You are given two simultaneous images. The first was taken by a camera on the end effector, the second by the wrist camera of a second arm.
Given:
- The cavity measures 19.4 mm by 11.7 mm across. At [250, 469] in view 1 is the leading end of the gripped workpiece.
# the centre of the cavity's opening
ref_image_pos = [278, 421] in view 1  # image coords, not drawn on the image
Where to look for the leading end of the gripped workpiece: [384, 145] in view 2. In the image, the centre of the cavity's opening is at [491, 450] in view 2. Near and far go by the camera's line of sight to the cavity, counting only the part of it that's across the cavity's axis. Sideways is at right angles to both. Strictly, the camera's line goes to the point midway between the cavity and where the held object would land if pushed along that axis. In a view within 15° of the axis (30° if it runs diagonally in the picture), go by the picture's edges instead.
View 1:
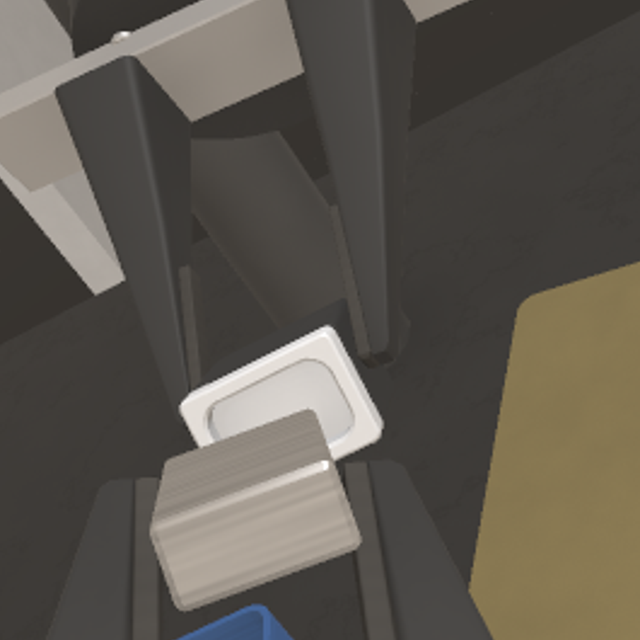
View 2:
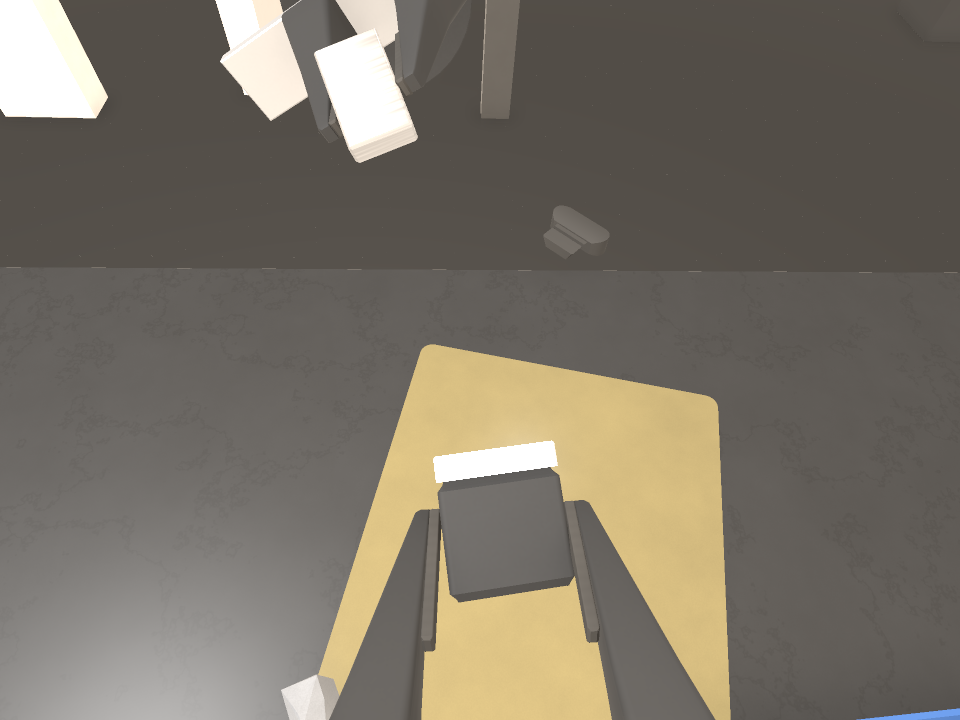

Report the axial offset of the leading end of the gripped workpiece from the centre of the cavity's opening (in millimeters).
66.8
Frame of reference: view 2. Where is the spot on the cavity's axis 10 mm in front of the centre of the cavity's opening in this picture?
[484, 403]
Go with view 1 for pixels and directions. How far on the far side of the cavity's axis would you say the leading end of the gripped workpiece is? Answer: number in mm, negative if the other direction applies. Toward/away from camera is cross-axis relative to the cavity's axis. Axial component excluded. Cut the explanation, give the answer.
-16.9
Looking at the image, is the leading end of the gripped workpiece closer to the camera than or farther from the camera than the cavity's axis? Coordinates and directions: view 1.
Closer
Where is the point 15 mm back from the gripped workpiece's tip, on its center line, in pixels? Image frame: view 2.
[362, 85]
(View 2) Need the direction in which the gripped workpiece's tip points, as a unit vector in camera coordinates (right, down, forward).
[0.35, 0.92, -0.16]
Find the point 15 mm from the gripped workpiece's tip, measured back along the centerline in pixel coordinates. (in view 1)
[253, 507]
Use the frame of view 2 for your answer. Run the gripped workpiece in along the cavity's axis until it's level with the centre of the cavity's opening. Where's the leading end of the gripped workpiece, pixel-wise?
[421, 458]
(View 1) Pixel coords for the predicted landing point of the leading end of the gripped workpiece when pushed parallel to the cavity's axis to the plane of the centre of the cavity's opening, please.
[337, 318]
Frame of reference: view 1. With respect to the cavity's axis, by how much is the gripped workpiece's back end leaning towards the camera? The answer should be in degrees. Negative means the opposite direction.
11
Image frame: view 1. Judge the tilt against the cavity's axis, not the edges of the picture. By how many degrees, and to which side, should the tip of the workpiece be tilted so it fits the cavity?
7° to the right
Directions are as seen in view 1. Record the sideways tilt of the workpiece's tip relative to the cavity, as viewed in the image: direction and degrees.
Left, 7°
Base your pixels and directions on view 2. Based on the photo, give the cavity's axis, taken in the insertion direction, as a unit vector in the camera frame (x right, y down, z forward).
[0.14, 0.97, -0.19]
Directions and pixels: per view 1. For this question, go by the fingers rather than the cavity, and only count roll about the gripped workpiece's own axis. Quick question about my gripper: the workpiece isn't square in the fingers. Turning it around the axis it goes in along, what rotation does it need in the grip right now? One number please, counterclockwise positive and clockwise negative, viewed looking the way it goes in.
-16°
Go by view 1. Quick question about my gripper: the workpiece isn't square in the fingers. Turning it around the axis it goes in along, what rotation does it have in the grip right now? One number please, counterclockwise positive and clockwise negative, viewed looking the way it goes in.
16°
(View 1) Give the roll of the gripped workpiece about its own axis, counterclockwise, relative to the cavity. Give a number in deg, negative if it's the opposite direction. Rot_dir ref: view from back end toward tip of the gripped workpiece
-8
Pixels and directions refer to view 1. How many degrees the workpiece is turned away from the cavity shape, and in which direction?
8° clockwise
